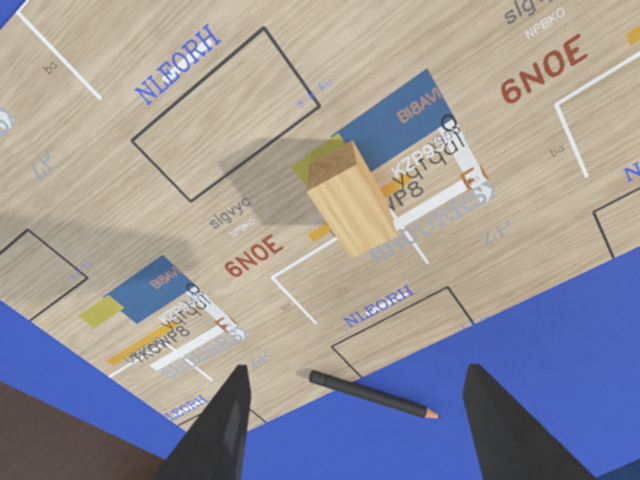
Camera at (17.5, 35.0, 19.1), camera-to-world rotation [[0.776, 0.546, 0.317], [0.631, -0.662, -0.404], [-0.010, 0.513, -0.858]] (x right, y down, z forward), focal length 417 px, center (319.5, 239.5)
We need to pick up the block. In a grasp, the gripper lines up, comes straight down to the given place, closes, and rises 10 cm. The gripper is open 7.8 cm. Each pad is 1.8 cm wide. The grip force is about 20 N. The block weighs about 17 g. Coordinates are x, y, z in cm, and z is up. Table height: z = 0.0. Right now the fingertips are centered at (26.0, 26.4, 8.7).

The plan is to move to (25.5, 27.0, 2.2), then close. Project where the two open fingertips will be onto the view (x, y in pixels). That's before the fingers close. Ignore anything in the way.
(268, 260) and (429, 258)

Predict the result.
It slips out as the fingers close.

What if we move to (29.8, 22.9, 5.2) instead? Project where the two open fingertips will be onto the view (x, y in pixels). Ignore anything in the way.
(285, 392) and (442, 391)
